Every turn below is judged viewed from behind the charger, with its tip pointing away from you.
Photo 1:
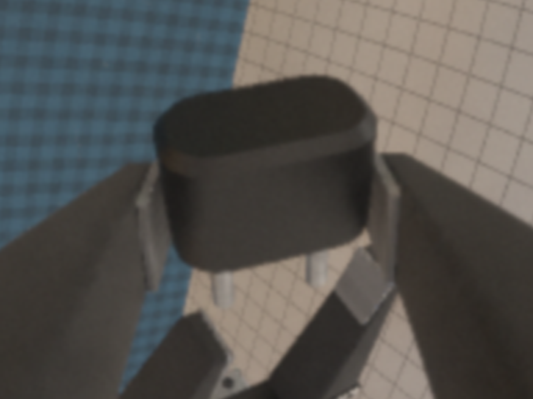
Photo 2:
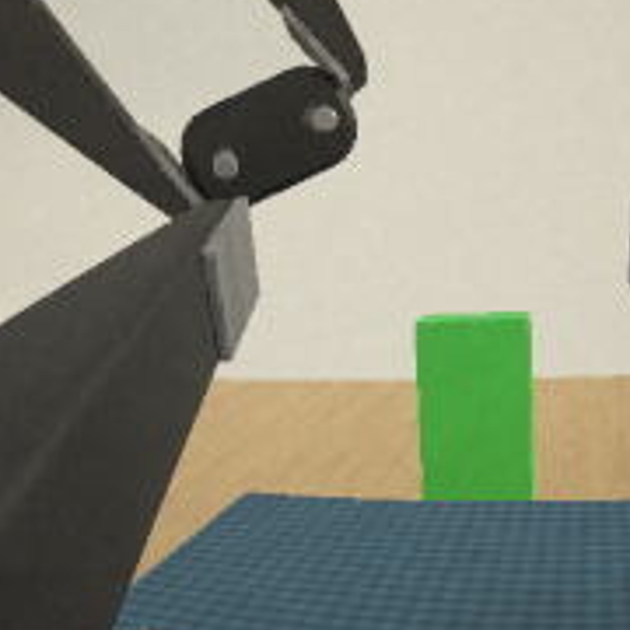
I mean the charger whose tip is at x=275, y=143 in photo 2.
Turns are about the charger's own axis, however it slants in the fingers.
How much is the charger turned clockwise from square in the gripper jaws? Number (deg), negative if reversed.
-14.7

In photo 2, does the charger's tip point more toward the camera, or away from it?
toward

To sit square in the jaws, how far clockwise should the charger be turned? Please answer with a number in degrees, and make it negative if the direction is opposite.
14.7
